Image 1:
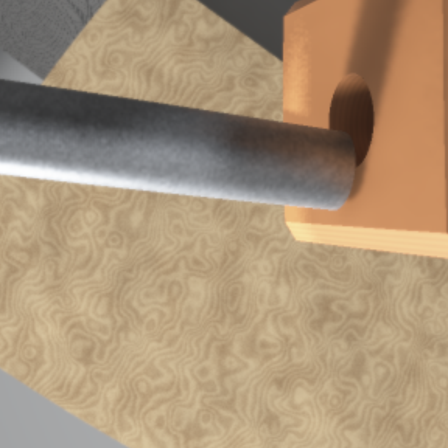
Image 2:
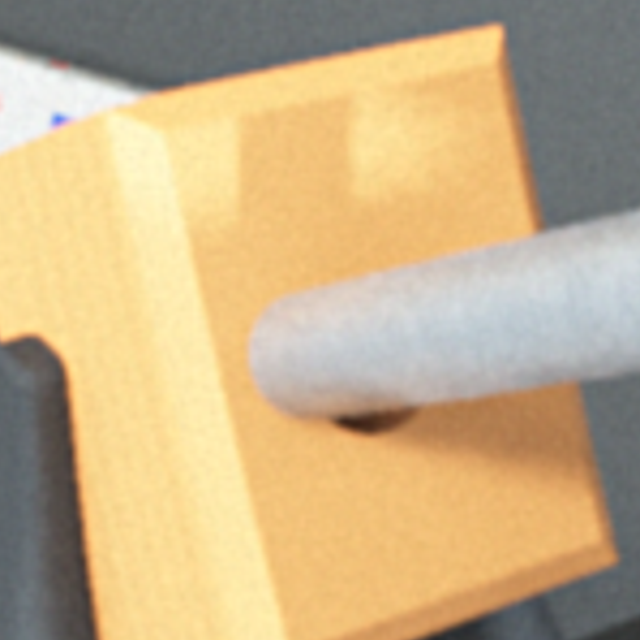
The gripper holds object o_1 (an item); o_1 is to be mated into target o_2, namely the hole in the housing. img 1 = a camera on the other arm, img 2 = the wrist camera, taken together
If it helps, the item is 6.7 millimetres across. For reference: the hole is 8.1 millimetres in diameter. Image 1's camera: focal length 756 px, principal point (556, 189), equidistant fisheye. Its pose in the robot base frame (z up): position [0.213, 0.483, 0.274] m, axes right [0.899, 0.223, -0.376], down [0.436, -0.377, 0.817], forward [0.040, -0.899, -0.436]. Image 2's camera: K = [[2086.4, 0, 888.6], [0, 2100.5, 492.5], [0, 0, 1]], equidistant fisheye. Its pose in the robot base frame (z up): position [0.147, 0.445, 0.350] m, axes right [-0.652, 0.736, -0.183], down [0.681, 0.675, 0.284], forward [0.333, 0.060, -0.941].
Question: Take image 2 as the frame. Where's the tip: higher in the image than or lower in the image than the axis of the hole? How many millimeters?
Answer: 0 mm
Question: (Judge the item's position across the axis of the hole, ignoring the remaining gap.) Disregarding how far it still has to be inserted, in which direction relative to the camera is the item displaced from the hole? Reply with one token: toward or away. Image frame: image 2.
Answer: toward
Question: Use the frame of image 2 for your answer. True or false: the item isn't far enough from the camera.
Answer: True
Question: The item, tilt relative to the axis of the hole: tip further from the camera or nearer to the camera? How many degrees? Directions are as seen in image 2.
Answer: Nearer, 7°
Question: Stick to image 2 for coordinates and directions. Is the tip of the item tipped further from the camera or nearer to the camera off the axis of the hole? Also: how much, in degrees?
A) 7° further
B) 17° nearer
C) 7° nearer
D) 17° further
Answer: C
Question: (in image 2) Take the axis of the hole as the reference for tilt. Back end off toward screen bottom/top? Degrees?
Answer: Toward screen top, 4°
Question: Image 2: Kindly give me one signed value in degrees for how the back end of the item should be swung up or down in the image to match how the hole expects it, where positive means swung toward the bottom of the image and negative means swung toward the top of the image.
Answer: +4°
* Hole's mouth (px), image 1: (350, 121)
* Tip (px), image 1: (337, 170)
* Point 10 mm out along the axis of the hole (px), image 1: (239, 119)
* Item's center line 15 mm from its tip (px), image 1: (166, 148)
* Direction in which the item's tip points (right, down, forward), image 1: [0.74, 0.10, 0.66]
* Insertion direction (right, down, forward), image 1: [0.72, -0.03, 0.69]
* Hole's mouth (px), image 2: (370, 361)
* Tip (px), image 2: (303, 357)
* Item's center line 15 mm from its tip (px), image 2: (468, 324)
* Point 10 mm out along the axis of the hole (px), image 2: (459, 355)
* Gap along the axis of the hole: 1 mm
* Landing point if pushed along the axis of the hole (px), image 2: (298, 357)
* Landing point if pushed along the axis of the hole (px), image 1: (344, 170)
